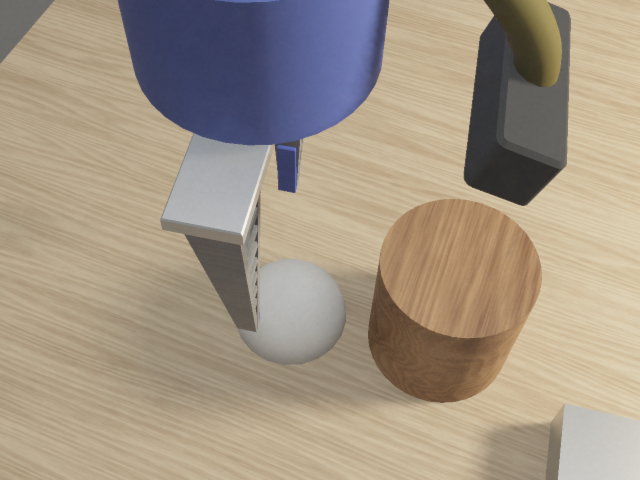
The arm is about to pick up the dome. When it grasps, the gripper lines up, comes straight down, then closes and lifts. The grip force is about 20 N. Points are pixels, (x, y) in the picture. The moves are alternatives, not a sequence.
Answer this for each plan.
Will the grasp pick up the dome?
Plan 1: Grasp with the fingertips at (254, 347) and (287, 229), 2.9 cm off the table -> No.
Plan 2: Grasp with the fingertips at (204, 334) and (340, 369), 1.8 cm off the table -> No.
